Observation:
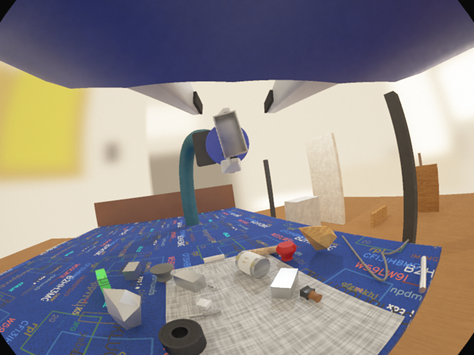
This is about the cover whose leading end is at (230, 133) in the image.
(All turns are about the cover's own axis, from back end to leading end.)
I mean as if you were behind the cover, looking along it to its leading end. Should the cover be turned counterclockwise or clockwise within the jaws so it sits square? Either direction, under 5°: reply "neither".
counterclockwise
